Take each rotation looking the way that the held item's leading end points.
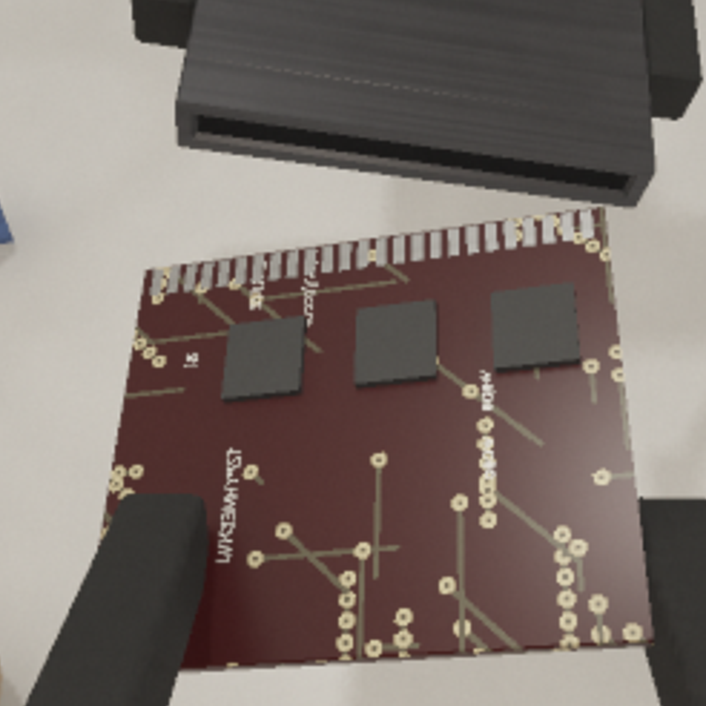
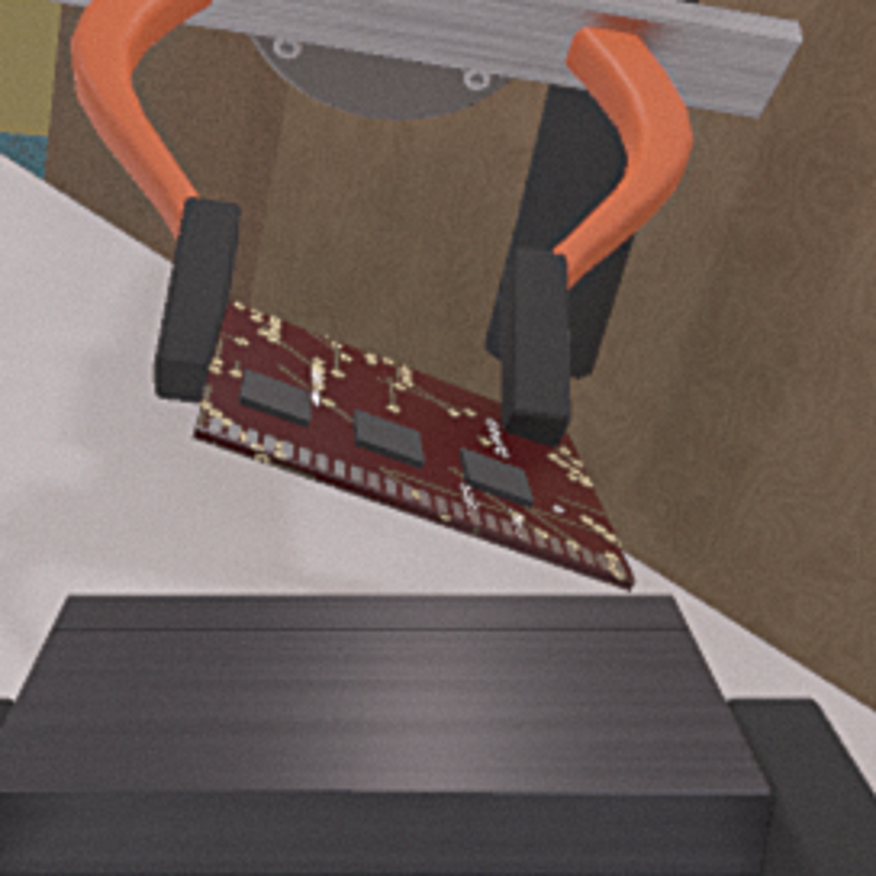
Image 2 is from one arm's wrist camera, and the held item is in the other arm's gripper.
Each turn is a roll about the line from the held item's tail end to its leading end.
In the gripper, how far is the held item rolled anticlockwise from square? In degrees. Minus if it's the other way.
+13
